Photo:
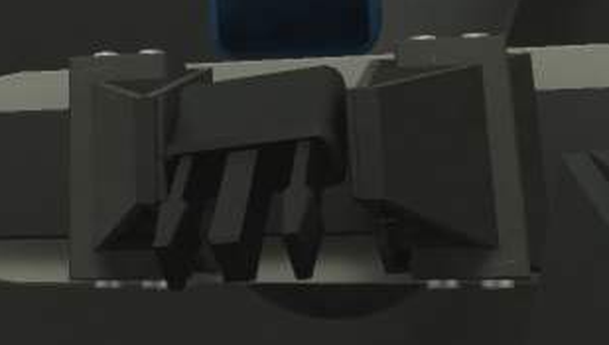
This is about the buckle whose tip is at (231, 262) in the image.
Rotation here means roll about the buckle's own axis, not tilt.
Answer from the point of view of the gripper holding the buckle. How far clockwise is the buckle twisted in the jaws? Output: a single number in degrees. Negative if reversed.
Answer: 8
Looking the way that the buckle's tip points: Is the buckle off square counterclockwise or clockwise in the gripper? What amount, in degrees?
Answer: clockwise, 8 degrees
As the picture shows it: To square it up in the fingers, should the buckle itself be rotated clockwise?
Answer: yes
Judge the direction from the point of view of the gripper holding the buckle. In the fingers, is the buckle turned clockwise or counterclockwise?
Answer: clockwise
